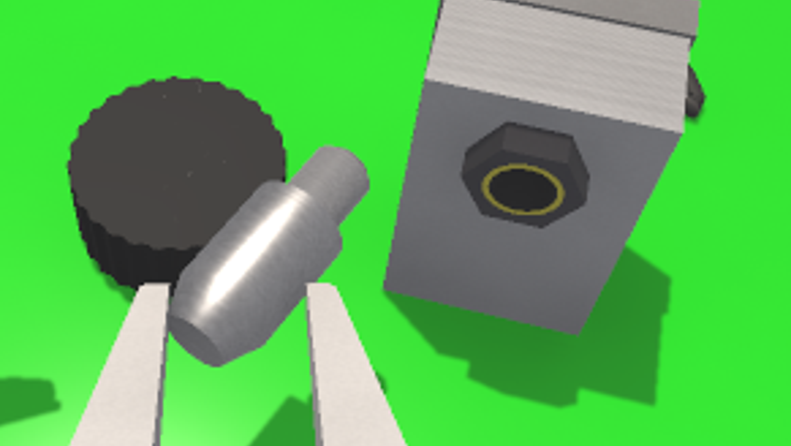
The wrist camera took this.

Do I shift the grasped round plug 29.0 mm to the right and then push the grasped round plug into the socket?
No. Tilt the grasped round plug's back end 21° to the right, pivoting on its tip. Then make that move, and guide it straight in.

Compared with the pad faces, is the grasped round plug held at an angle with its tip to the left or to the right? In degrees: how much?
Right, 37°
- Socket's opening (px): (522, 190)
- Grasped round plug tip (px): (348, 164)
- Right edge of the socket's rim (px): (556, 197)
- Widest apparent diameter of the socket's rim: 70 px
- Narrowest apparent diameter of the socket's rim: 42 px
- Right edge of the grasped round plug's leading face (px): (367, 175)
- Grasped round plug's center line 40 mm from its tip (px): (200, 335)
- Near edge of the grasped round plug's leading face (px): (349, 150)
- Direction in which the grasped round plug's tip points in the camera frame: [0.59, -0.67, 0.45]
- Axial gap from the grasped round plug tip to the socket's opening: 2.9 mm
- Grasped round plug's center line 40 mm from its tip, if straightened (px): (288, 371)
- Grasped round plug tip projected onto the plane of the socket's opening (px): (351, 151)
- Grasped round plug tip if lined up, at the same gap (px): (520, 204)
